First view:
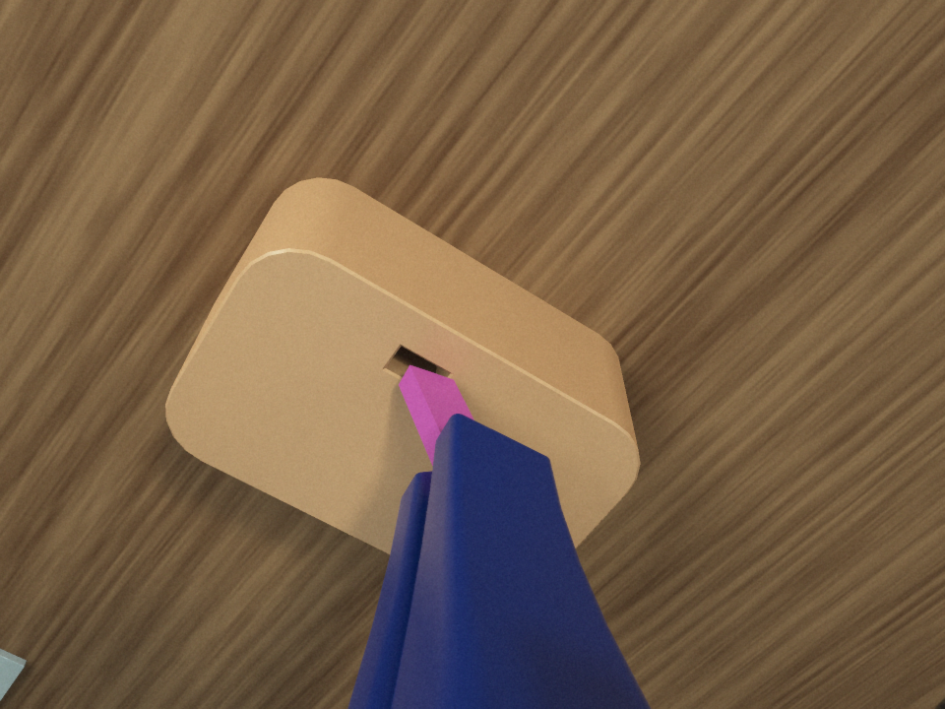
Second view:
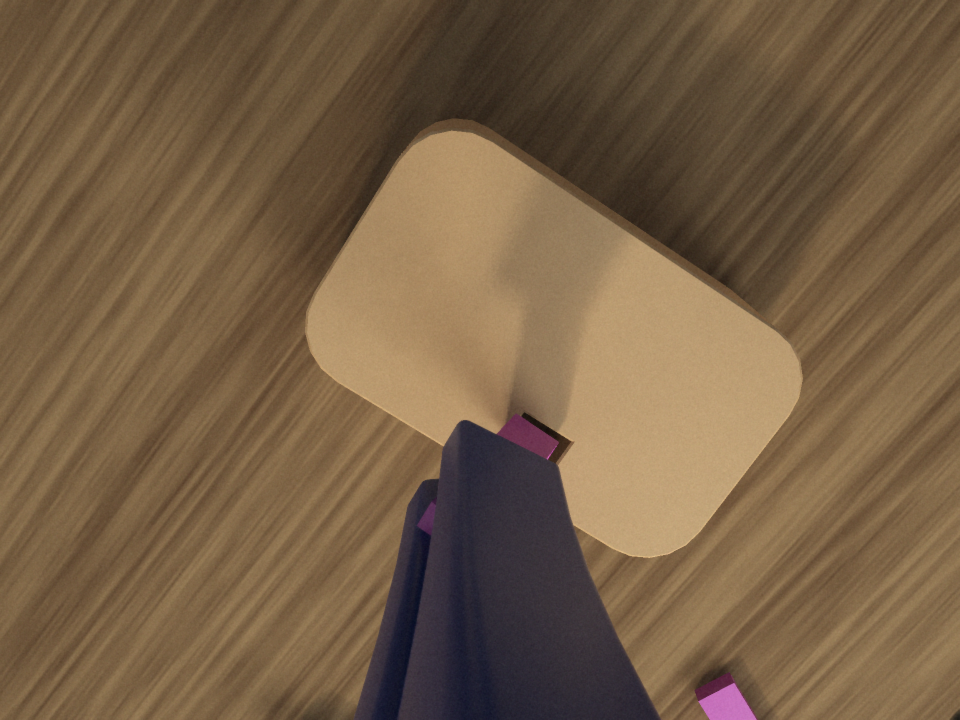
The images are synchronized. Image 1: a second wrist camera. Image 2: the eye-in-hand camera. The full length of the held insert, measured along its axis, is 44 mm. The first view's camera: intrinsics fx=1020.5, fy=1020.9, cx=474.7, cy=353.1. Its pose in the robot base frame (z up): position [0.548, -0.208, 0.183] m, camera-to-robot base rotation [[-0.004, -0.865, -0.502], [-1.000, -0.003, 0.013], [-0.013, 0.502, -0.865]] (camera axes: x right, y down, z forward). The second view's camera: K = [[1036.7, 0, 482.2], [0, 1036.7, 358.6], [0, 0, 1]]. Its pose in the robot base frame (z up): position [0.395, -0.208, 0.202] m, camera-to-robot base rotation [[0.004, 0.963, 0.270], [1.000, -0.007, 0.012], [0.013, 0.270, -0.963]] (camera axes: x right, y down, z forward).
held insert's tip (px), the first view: (426, 382)
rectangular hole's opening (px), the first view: (417, 372)
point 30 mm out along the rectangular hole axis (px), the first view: (405, 477)
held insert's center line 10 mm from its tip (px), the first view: (441, 415)
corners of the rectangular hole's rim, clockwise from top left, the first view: (400, 347), (450, 374), (433, 396), (385, 369)
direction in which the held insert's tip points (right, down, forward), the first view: [-0.29, -0.51, 0.81]
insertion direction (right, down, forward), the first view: [0.01, -0.50, 0.86]
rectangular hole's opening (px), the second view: (539, 439)
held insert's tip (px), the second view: (531, 437)
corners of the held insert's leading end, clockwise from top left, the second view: (516, 413), (559, 442), (546, 461), (503, 432)
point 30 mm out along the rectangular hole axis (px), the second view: (553, 510)
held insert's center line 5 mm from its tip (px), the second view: (524, 445)
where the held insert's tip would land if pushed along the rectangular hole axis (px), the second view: (530, 434)
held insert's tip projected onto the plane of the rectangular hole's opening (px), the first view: (426, 377)
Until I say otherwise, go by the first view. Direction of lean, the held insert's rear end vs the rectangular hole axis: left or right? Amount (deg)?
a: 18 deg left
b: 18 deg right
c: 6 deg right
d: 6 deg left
b
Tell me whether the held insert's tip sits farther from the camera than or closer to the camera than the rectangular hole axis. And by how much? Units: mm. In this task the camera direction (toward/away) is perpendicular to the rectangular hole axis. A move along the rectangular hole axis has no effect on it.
farther, 1 mm
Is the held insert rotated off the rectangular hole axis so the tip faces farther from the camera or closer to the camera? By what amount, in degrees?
0 deg
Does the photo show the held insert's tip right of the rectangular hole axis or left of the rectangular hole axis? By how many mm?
right, 2 mm
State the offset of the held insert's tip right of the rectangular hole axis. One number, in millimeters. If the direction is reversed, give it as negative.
2
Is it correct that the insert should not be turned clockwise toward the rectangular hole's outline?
No
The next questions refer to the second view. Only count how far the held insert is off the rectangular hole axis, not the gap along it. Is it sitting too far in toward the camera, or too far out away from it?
Too far in toward the camera
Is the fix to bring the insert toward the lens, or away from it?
Away from the lens, 1 mm.
